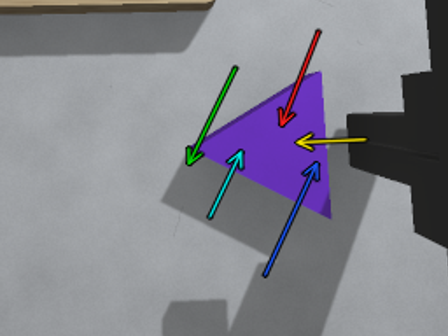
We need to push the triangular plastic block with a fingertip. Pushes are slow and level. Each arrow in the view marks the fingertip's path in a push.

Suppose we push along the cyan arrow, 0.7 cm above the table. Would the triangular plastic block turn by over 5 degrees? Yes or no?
Yes
